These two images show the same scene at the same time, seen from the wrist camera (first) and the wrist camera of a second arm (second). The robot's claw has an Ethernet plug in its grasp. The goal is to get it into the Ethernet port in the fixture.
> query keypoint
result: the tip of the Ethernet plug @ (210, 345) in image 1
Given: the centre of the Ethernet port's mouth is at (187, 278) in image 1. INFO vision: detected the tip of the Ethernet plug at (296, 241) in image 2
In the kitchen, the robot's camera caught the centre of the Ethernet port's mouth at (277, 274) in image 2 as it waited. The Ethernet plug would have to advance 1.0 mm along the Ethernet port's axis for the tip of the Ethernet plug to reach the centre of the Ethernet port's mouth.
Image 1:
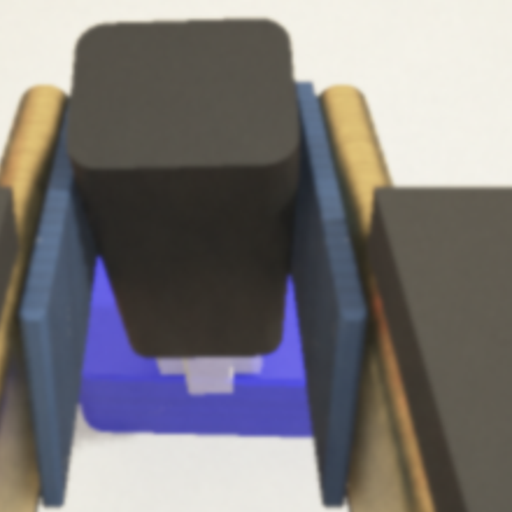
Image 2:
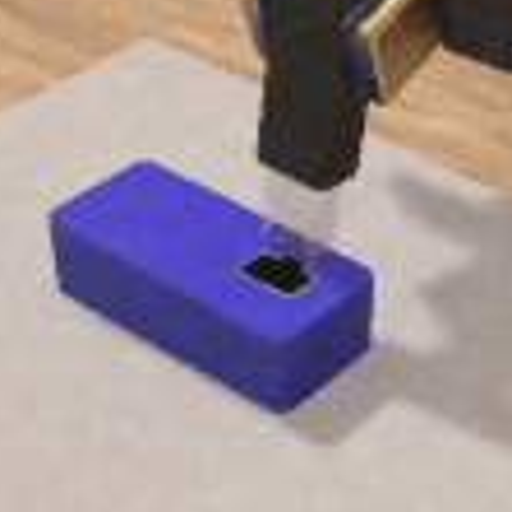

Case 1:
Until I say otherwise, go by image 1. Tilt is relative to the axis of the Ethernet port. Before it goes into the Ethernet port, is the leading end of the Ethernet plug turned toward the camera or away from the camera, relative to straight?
away
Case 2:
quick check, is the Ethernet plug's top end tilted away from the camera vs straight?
no
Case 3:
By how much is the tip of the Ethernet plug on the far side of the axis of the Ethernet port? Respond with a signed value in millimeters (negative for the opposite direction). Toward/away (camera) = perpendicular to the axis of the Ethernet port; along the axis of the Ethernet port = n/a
-9.1
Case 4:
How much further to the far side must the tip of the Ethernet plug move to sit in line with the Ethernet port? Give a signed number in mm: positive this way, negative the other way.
9.1
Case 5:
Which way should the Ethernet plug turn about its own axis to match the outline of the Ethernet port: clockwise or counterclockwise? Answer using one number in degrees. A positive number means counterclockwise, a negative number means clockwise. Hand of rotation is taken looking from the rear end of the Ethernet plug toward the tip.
-2
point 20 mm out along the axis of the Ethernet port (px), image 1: (186, 187)
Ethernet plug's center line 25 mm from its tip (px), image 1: (201, 263)
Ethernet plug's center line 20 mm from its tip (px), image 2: (309, 142)
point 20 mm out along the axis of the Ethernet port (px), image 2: (274, 177)
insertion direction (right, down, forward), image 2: [-0.04, 0.74, 0.68]
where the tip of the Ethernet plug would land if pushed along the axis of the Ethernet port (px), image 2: (297, 245)
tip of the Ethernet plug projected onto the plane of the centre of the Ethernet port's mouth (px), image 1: (210, 348)
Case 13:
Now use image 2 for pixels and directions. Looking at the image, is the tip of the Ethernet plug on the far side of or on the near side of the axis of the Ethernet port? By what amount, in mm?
8.8 mm to the far side
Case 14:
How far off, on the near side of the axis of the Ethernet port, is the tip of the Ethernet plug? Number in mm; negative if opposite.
-8.8
